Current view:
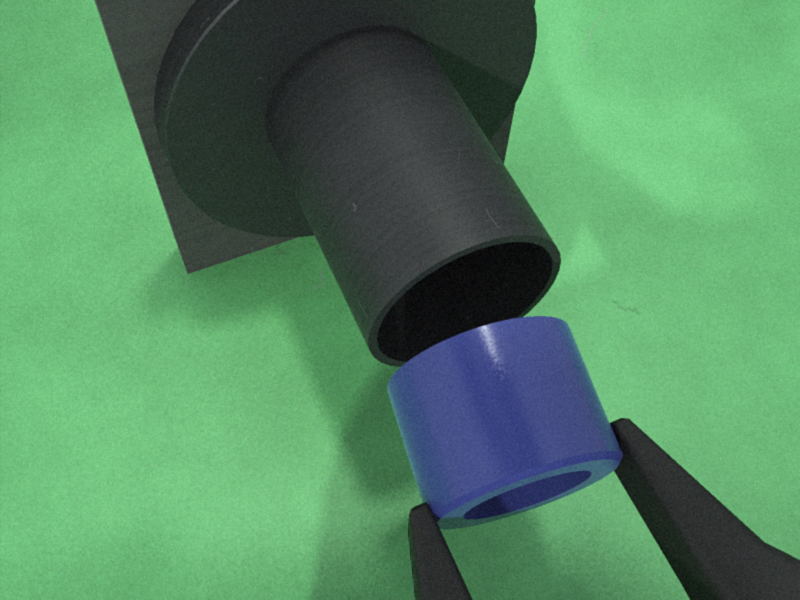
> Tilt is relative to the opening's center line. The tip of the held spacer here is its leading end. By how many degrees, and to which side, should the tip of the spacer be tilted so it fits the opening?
8.3° to the left
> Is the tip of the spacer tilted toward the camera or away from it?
toward
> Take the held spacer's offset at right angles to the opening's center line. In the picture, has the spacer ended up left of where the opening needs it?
Yes
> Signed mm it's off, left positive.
2.5 mm
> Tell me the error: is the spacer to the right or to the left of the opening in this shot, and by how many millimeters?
To the left, 2.5 millimeters
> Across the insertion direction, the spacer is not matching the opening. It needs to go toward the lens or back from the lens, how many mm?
Back from the lens, 2.5 mm.
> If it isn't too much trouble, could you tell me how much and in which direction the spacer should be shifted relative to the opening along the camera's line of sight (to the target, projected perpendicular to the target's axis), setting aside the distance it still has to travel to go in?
2.5 mm away from the camera
